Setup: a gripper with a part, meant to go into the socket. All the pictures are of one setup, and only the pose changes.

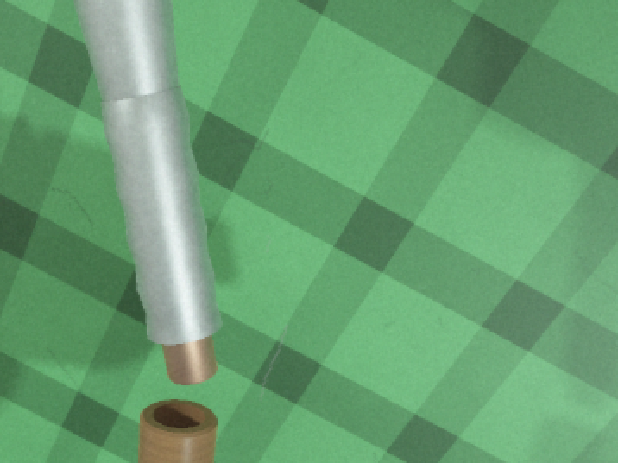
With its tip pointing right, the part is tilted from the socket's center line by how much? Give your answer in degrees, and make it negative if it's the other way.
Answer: +14
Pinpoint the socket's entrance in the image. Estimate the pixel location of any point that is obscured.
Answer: (178, 415)

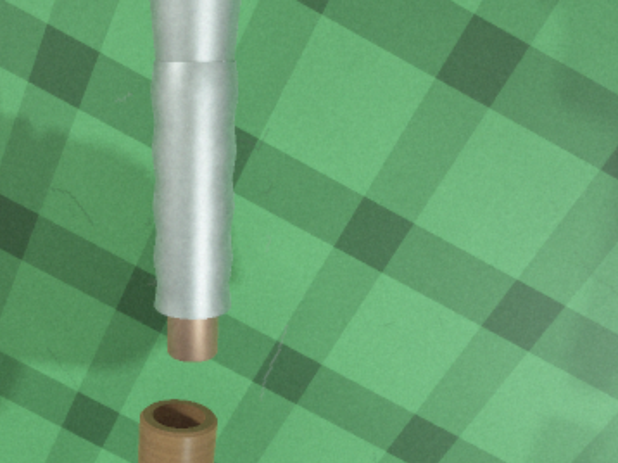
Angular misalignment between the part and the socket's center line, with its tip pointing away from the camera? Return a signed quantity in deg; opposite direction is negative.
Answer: +1
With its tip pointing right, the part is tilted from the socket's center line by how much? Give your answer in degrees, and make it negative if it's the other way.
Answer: +4
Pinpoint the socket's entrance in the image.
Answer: (178, 415)

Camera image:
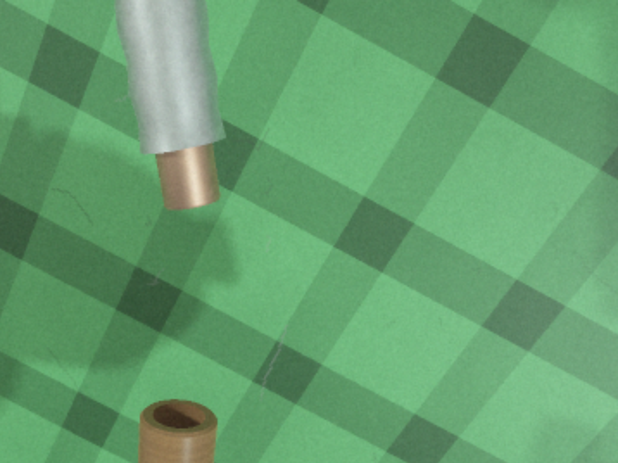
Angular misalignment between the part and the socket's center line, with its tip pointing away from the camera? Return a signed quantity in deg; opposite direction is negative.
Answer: -2
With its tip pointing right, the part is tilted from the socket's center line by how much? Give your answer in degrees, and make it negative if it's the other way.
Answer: +14
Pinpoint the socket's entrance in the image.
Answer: (178, 415)

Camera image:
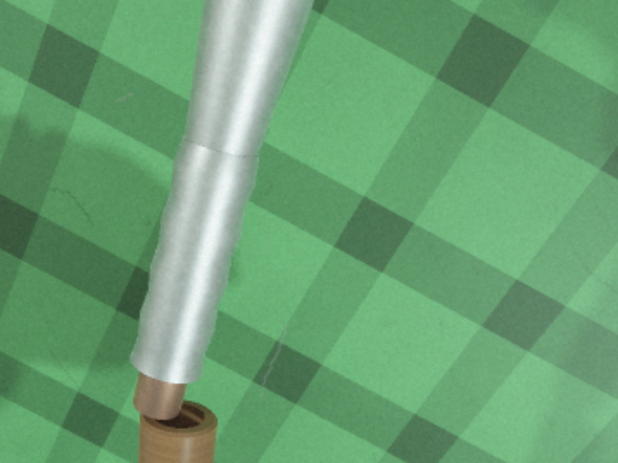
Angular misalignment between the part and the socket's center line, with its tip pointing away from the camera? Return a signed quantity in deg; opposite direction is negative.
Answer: +1
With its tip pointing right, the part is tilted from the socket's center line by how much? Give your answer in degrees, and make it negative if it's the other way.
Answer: -10
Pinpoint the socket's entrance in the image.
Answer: (178, 415)

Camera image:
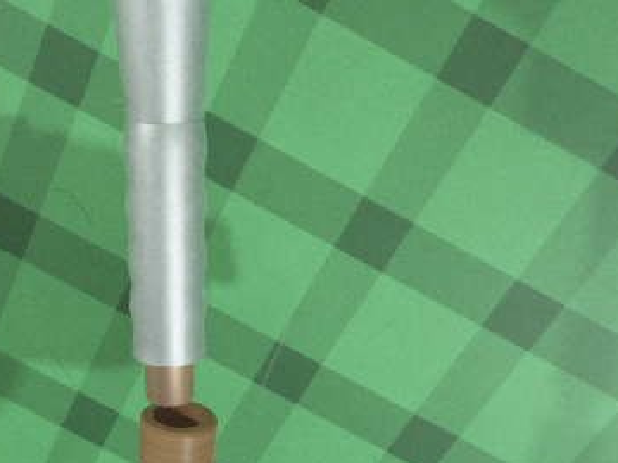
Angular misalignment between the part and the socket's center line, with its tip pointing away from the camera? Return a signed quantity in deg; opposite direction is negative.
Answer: 0
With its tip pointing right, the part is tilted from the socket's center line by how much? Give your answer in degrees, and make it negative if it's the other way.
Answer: +4
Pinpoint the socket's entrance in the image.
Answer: (178, 415)

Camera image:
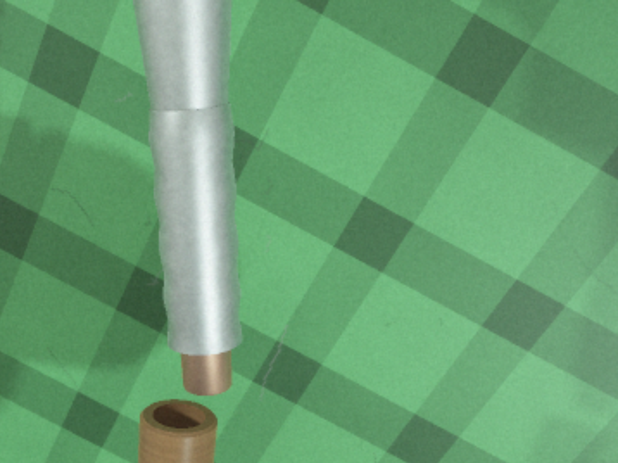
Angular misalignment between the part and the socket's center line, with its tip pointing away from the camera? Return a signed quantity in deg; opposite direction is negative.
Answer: 0
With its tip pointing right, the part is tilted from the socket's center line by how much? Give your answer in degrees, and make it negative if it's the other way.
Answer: +8
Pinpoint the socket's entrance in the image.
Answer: (178, 415)

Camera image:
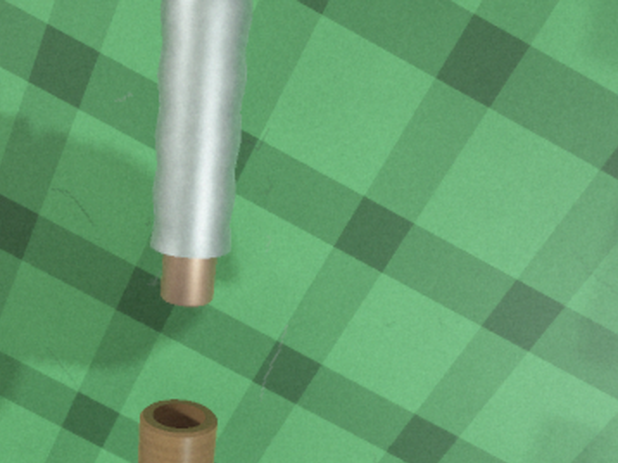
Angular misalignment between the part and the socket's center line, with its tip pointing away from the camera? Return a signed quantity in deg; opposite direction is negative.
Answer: 0
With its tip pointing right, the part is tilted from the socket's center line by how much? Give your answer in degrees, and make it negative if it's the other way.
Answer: 0
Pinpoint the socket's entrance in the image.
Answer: (178, 415)
